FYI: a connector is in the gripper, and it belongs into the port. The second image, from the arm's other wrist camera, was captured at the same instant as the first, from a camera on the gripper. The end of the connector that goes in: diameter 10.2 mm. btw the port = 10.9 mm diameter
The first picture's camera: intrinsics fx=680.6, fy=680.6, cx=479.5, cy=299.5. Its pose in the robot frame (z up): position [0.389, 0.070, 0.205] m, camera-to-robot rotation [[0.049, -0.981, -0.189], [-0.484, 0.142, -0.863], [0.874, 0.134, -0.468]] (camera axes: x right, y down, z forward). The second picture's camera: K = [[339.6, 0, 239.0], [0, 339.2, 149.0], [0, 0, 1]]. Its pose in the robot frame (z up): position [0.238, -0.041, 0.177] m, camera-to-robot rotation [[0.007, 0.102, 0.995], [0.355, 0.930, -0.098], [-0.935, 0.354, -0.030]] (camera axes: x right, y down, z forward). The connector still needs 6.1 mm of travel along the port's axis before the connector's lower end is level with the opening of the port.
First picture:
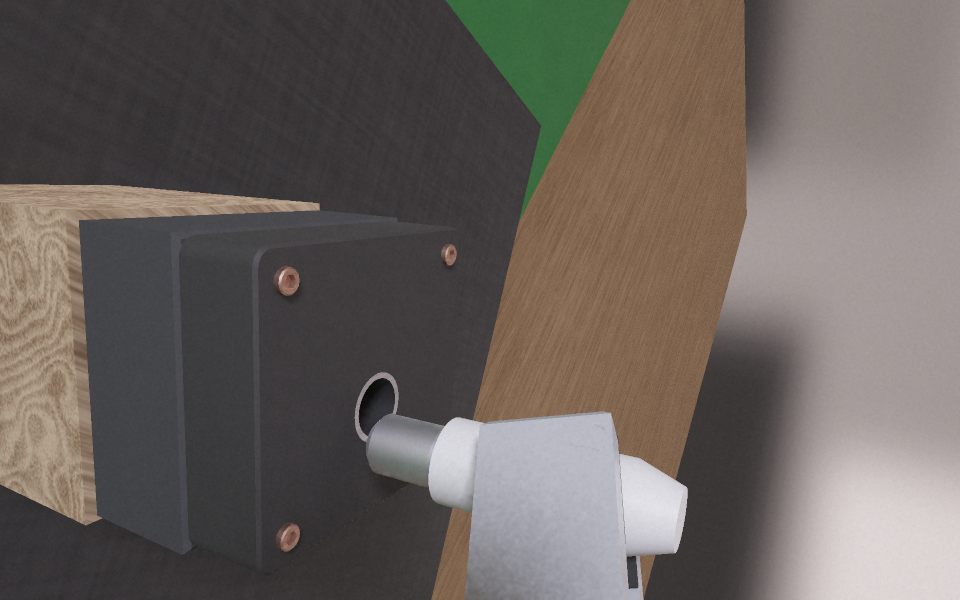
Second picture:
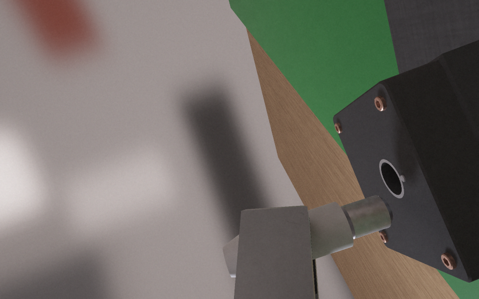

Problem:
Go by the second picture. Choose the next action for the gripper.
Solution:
Tilt the connector's rear end 3° down in the image, pivoting on its leading end. Shift the connector 8.1 mm up in the image and 1.1 mm away from the camera. Then slide it straight in.
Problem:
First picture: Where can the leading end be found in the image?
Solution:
(378, 441)
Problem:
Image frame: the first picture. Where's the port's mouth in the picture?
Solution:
(377, 407)
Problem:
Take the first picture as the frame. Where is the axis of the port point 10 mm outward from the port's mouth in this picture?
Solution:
(422, 419)
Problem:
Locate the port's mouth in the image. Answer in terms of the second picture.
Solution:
(391, 178)
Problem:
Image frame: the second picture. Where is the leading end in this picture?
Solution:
(386, 209)
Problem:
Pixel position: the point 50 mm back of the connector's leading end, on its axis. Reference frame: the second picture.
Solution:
(228, 261)
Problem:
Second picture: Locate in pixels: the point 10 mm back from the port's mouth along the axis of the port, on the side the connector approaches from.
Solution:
(361, 190)
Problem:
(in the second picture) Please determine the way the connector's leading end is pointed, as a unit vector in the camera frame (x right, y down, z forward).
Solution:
[0.95, -0.30, 0.03]
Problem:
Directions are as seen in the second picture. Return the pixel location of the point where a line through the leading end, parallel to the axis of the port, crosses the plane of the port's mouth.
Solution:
(404, 202)
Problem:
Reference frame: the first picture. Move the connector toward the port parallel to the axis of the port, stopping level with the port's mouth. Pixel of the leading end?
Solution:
(349, 433)
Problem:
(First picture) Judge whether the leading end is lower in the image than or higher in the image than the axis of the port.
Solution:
Lower
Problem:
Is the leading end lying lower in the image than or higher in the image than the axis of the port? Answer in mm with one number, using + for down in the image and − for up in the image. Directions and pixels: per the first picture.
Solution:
5.7
